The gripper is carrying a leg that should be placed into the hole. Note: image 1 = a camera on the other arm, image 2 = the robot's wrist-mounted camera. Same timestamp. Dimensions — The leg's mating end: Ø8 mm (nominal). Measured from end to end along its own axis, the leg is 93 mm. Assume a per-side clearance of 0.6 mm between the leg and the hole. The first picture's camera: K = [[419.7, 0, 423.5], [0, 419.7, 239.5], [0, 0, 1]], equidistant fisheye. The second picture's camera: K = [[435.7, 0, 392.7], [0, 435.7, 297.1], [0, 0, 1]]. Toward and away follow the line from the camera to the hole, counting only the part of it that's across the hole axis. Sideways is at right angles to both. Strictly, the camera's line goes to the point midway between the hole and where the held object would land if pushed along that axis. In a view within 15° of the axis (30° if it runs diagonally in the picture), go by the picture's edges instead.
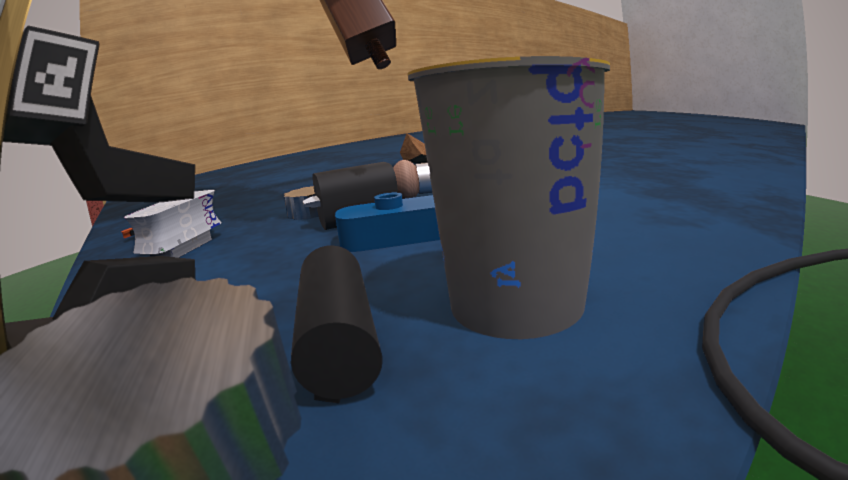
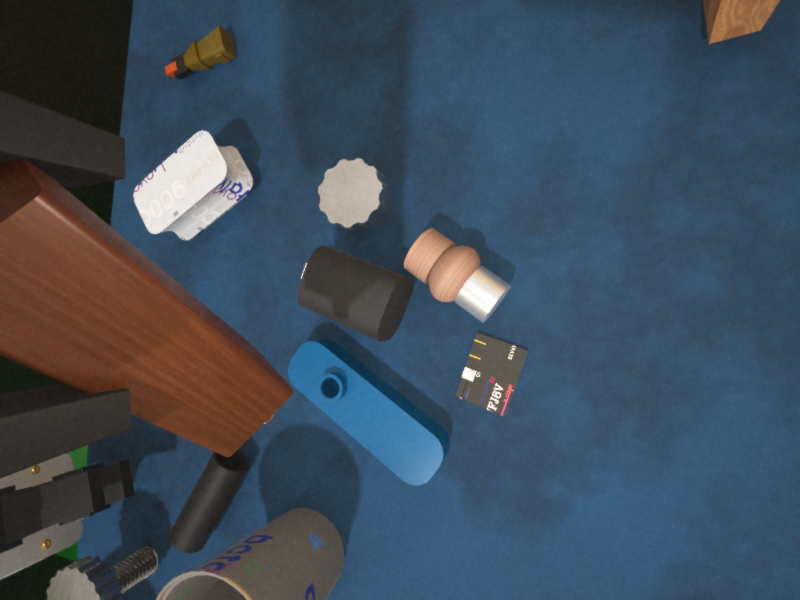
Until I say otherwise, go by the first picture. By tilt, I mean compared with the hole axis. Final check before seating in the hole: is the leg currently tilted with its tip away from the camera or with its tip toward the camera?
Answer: It is tilted with its tip 24° toward the camera.
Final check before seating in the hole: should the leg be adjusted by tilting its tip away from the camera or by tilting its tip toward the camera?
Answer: It should be adjusted by tilting its tip 24° away from the camera.
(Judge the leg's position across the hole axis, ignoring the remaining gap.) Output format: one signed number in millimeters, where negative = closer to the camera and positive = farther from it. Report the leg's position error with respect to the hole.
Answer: 7
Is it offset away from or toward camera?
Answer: Away
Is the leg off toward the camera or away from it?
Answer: away
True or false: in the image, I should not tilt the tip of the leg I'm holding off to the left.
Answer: False
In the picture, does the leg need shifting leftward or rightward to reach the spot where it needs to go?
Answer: It needs shifting leftward.
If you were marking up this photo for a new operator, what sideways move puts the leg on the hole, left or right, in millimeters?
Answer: Left, 5 mm
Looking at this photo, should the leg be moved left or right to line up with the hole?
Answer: It should be moved left.
